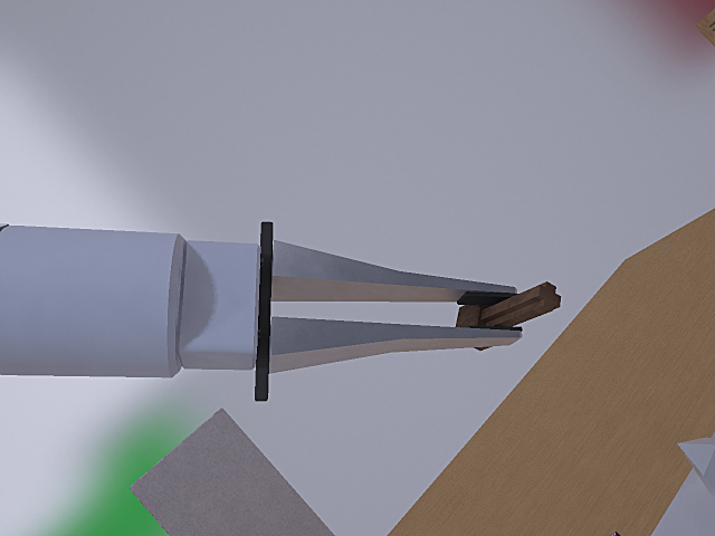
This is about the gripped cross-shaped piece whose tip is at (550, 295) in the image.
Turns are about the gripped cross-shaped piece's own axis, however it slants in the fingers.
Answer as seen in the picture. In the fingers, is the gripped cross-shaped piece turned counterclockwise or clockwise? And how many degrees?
clockwise, 17°

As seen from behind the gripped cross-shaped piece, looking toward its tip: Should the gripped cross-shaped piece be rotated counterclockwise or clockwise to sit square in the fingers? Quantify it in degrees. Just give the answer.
clockwise, 17°

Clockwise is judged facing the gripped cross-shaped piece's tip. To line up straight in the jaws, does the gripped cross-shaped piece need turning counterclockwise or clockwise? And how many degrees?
counterclockwise, 17°

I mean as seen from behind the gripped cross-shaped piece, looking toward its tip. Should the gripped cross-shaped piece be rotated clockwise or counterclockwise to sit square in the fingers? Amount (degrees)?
clockwise, 17°
